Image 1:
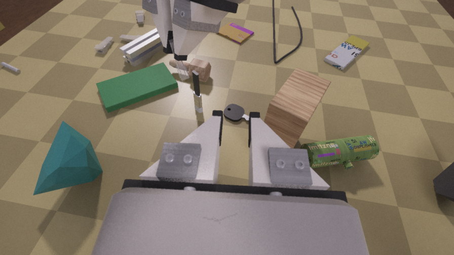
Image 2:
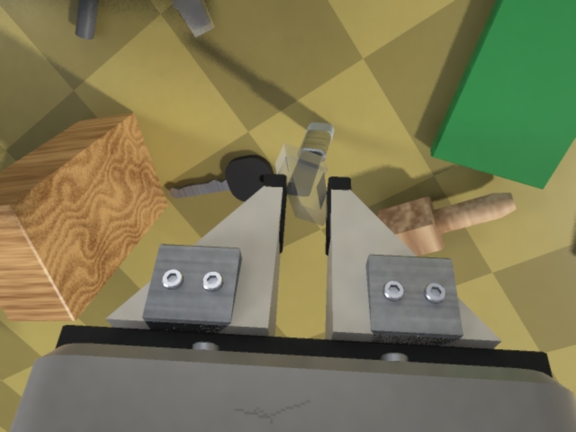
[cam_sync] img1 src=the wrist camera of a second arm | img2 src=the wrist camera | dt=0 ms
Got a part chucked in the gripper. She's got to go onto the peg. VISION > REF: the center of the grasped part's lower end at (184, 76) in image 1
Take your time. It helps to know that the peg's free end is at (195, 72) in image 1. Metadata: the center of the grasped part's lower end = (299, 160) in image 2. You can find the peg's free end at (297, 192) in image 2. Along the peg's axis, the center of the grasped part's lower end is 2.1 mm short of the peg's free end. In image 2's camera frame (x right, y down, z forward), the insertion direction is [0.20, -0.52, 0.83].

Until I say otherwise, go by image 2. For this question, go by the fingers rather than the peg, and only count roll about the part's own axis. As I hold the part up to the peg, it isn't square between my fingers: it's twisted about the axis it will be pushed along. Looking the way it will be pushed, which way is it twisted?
Clockwise

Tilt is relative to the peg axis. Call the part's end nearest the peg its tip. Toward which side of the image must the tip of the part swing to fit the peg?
Right

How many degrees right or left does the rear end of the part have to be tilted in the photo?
14° left.

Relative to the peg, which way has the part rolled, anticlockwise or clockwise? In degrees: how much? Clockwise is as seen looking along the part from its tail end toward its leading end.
22° clockwise

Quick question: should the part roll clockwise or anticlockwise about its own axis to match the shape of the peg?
anticlockwise

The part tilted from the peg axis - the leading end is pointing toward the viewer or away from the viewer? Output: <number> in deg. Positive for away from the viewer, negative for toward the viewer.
7

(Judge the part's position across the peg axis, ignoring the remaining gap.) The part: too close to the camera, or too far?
Too close
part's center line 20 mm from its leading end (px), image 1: (177, 56)
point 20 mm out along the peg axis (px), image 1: (193, 54)
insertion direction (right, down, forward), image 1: [-0.04, 0.59, 0.81]
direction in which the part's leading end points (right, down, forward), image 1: [0.17, 0.71, 0.69]
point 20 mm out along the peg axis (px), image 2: (285, 225)
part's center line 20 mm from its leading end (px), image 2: (306, 190)
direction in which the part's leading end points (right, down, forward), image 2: [-0.08, -0.50, 0.86]
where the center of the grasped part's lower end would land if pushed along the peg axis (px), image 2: (300, 157)
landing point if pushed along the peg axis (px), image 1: (184, 78)

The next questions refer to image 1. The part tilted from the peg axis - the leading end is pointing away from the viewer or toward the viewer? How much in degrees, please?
12° toward

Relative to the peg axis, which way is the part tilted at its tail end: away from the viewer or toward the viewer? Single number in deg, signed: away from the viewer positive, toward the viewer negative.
12

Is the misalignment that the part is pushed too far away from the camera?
No

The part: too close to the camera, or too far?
Too close
